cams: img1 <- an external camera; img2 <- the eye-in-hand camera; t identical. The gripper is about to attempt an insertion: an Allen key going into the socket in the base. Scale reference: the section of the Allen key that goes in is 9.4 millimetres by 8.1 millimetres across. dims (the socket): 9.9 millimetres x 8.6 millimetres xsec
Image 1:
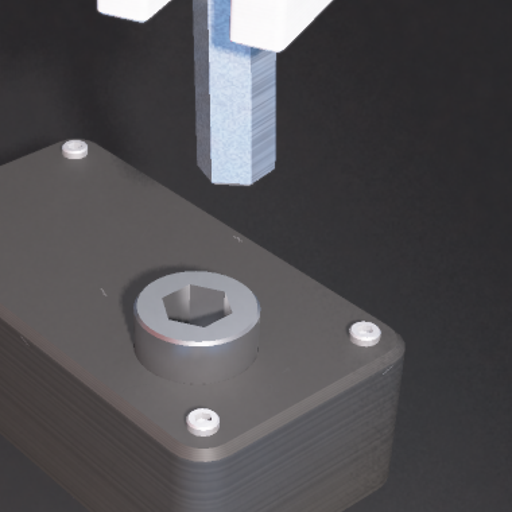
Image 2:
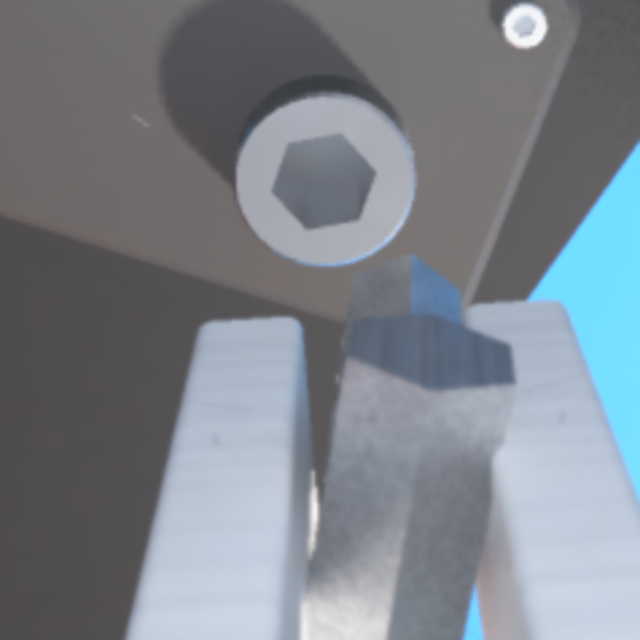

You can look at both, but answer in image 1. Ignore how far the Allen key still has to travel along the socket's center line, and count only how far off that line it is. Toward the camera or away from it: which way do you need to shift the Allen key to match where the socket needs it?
Away
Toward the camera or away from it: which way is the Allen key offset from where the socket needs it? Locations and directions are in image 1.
Toward
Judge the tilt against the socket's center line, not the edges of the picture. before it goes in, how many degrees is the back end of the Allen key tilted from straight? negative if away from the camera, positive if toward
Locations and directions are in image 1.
-2°
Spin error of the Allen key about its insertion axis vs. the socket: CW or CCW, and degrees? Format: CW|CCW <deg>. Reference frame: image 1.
CCW 10
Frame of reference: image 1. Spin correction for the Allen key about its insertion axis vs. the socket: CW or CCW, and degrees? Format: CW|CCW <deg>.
CW 10
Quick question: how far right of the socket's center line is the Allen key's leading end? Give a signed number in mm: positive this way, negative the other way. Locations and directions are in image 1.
4.3
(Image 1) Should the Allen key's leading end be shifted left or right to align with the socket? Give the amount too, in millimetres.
Left, 4.3 mm
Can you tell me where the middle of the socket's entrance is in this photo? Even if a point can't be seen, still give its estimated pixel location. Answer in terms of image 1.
(197, 305)
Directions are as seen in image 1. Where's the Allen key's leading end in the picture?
(236, 170)
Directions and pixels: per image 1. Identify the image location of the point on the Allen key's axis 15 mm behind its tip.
(234, 54)
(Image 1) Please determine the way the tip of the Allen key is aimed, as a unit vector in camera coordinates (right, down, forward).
[0.06, 0.81, 0.59]
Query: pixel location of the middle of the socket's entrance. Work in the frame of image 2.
(323, 182)
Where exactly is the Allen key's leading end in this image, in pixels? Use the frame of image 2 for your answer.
(402, 307)
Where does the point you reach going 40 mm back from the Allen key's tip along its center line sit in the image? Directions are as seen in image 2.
(387, 610)
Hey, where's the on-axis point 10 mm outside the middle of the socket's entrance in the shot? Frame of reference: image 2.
(322, 218)
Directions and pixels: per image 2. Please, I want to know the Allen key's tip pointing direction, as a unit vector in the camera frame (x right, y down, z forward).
[0.03, -0.28, 0.96]
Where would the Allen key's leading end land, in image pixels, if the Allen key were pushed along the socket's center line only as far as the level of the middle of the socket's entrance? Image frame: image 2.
(392, 207)
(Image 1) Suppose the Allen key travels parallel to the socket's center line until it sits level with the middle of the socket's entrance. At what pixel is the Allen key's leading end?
(229, 329)
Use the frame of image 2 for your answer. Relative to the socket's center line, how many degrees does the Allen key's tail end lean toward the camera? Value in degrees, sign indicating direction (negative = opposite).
1
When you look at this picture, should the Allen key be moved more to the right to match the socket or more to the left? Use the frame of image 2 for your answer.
left
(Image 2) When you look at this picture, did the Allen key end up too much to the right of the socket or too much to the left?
right
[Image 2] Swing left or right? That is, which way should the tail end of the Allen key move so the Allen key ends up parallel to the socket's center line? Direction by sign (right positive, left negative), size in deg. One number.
3
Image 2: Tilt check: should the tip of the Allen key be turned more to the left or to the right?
left
